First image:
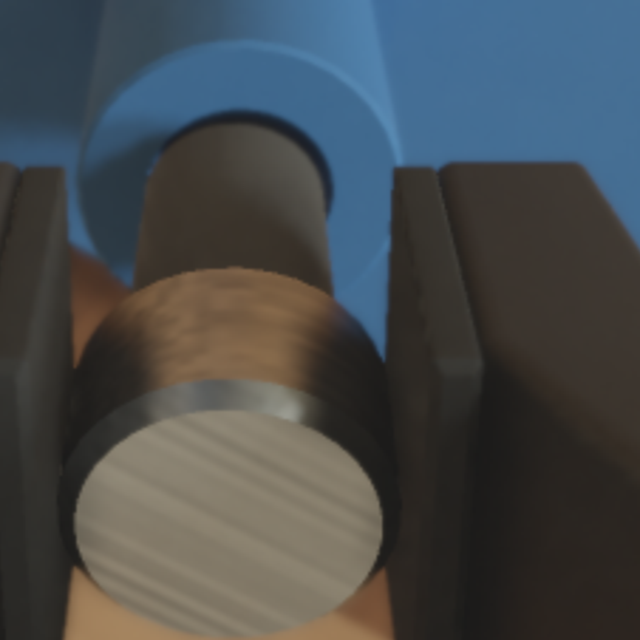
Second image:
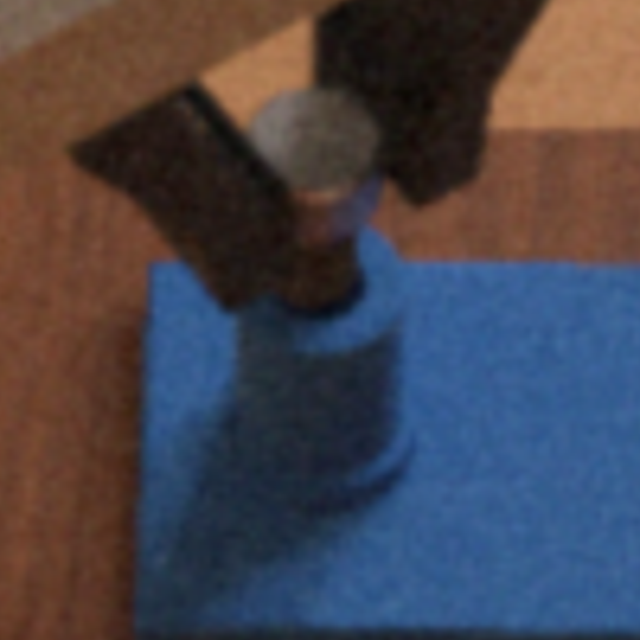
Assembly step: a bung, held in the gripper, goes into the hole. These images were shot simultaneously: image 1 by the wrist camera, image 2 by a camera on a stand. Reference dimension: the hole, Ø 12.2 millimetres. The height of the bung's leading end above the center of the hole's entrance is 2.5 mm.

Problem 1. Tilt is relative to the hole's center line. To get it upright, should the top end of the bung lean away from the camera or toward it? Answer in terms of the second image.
away
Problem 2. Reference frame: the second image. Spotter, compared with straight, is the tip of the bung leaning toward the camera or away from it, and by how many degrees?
Away from the camera, 2.9°
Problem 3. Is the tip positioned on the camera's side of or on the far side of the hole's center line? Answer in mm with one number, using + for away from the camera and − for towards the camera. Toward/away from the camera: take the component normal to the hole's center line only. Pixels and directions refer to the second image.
0.5
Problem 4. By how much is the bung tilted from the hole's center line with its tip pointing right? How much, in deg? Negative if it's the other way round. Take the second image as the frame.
-1.1
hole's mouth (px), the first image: (240, 192)
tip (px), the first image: (234, 200)
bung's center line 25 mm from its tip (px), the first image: (229, 478)
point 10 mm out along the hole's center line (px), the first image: (241, 277)
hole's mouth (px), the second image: (318, 282)
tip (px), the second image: (311, 267)
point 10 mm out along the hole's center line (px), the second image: (317, 235)
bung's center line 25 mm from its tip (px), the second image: (313, 155)
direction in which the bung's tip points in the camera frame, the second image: [0.08, 0.57, 0.82]
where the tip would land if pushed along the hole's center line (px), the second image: (311, 278)
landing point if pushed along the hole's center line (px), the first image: (233, 180)
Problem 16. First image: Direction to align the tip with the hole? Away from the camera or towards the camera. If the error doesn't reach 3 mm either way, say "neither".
neither
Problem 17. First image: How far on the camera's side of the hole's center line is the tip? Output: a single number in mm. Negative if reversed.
0.9
